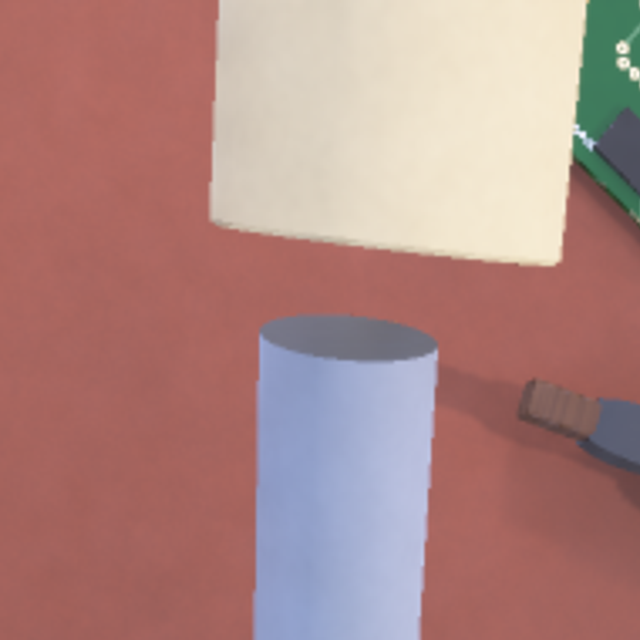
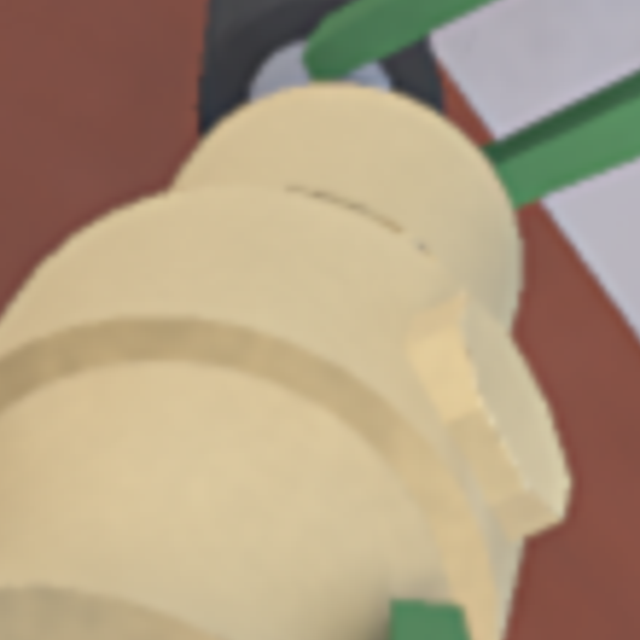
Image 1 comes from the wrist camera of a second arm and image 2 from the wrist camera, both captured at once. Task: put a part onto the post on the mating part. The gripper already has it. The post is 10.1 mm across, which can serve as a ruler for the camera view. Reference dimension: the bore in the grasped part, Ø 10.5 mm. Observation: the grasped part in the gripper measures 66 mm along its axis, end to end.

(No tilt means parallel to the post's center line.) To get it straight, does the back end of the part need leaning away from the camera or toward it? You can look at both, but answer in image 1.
Toward the camera

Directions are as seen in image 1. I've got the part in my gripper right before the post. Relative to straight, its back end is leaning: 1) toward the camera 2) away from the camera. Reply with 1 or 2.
2

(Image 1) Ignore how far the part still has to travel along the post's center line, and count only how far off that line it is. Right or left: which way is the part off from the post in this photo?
It's off to the right.

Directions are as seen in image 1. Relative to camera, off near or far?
Near
